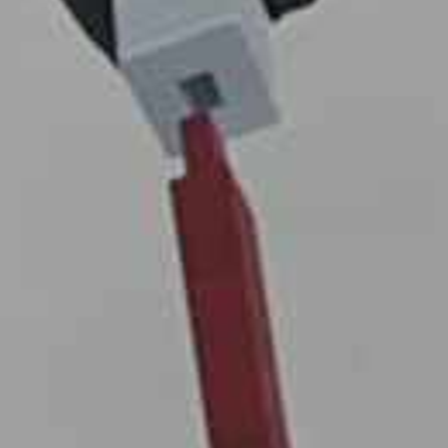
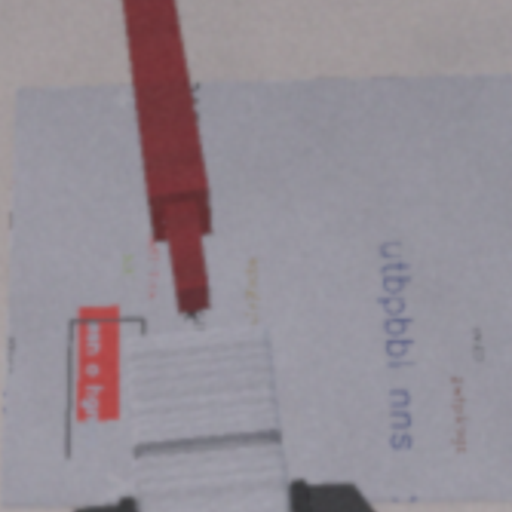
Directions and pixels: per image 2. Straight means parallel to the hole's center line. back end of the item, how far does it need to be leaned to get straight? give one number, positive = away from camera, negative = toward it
+2°

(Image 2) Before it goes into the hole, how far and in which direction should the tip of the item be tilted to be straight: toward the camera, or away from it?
2° toward the camera

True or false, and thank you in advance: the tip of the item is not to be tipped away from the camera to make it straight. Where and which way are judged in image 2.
True

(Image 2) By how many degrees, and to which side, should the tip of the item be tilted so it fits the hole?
3° to the left

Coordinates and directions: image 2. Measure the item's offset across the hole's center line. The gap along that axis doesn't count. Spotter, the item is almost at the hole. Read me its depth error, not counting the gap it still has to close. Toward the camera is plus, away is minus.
+1.6 mm

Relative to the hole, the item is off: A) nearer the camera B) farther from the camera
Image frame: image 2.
A

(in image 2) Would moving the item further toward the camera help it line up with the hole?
No
